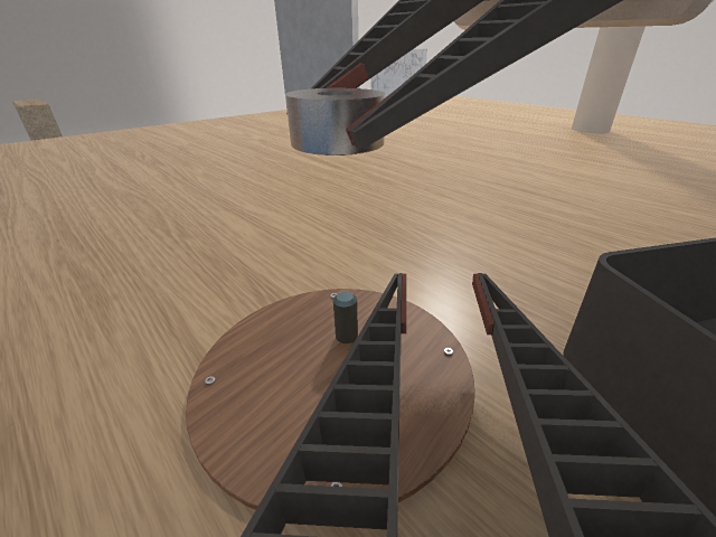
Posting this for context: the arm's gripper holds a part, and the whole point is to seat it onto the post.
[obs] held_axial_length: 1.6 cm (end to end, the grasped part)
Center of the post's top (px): (344, 296)
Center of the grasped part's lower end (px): (338, 143)
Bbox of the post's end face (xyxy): [336, 291, 353, 301]
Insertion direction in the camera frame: [0.00, 0.85, 0.53]
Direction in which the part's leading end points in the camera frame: [0.00, 0.85, 0.53]
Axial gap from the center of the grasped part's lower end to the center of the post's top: 64.7 mm
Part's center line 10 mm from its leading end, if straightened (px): (336, 112)
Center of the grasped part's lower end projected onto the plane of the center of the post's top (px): (345, 296)
